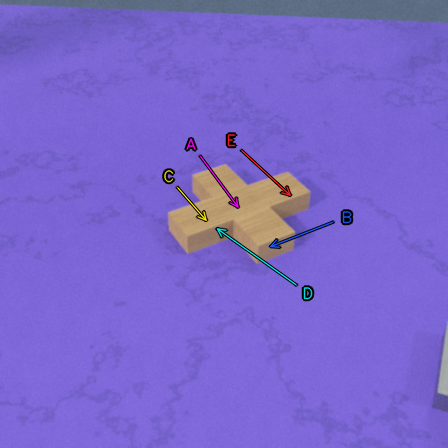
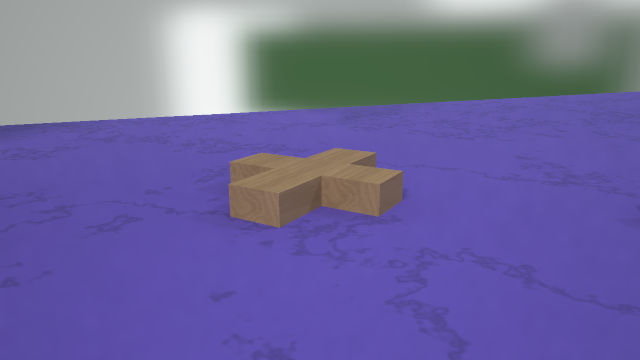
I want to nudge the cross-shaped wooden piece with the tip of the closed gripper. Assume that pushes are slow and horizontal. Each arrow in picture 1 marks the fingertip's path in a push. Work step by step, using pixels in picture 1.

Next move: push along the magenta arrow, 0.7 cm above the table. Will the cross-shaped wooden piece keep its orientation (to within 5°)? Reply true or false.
Center of mass: (240, 210)
Path: (200, 156) to (237, 206)
The line of the push goes through the center of mass.
That leaves almost no lever to turn it.
Answer: true
